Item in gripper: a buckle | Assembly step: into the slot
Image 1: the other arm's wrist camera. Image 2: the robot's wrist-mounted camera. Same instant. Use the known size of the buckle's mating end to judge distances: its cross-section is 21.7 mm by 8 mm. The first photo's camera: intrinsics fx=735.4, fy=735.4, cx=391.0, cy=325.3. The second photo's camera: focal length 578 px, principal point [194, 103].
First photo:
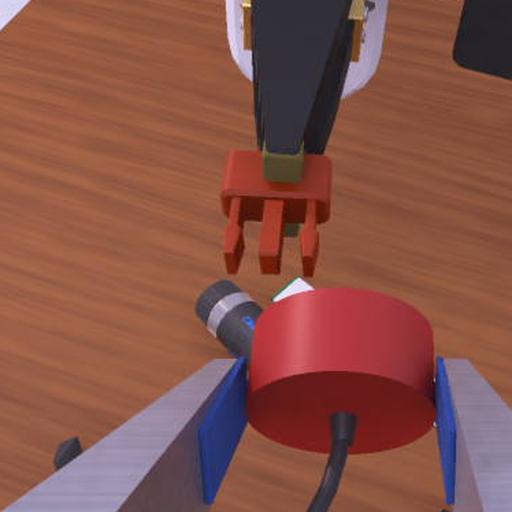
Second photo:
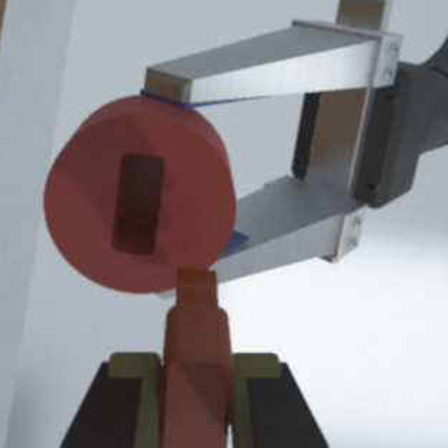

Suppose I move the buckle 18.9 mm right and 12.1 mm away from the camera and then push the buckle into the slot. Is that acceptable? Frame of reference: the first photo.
No. Twist the buckle 4° clockwise, as seen from its rear end. Then make that move, and slide it straight in.

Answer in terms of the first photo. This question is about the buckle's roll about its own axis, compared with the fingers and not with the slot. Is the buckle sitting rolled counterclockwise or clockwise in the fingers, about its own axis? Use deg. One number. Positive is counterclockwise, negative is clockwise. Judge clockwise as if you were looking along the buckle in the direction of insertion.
-3

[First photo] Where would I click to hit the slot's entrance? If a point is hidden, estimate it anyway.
[346, 340]

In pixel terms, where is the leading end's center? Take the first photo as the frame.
[269, 265]

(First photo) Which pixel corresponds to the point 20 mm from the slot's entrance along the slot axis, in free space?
[348, 272]

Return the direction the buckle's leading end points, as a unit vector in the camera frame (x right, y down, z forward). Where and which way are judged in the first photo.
[0.00, 0.84, -0.54]

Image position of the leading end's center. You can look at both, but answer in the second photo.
[194, 312]

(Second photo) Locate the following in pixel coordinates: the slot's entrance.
[137, 205]

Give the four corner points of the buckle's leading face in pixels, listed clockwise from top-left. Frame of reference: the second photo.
[177, 267], [216, 270], [210, 355], [172, 353]

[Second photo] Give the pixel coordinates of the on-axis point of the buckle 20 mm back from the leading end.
[194, 379]

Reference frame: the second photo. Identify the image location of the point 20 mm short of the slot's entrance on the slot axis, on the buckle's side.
[127, 248]

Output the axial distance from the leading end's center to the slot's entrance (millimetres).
11.1

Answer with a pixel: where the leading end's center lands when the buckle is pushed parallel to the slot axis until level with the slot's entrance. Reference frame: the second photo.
[194, 283]

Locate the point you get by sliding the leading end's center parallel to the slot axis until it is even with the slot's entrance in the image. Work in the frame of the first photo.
[264, 305]

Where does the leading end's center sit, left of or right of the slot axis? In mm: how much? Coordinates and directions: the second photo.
14.1 mm right

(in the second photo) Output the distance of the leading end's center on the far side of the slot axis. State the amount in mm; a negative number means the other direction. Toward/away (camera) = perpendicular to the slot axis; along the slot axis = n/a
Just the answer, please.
17.5
